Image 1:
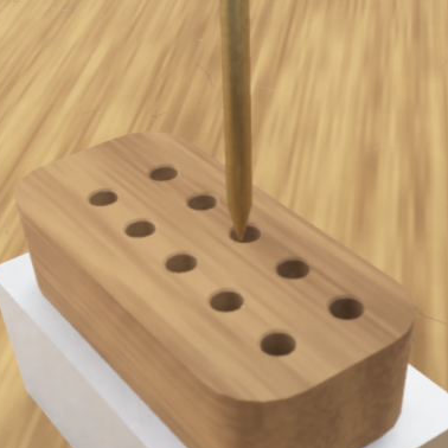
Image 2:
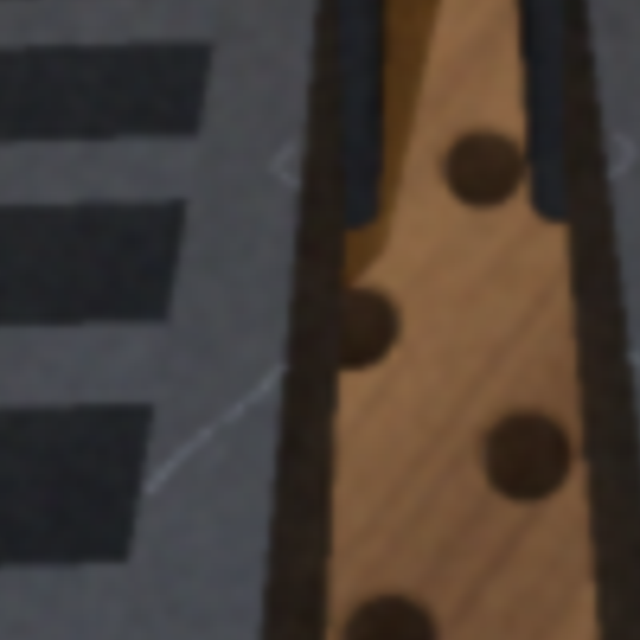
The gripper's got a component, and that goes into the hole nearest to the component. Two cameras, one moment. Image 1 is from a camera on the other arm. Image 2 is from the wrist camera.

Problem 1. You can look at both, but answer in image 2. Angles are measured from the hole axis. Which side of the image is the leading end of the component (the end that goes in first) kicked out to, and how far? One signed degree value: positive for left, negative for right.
8°
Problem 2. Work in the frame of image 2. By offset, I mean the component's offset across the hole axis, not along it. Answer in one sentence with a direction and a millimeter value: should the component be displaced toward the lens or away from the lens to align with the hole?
It should be displaced 2.7 mm away from the lens.
